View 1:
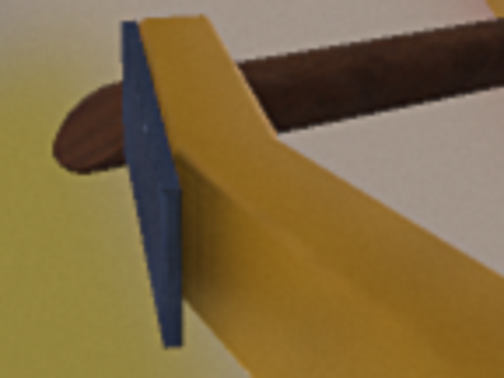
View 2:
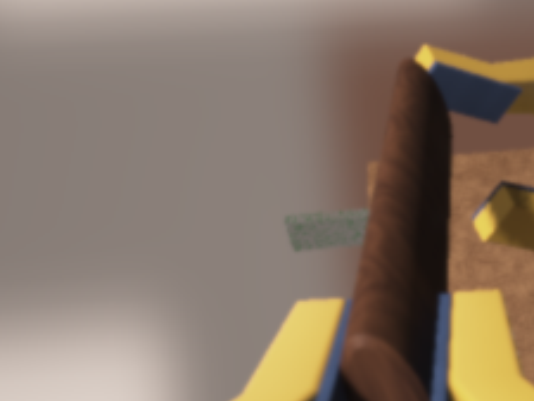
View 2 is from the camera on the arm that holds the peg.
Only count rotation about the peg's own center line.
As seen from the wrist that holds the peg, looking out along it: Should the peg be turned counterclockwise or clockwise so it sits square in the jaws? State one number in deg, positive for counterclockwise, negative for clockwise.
-15

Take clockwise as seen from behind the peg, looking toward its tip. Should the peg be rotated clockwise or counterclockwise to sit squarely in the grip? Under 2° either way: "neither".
clockwise

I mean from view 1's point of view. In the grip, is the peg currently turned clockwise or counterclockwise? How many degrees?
clockwise, 15°

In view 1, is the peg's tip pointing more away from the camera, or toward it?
toward

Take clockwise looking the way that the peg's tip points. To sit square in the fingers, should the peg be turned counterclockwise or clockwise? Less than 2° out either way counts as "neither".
clockwise
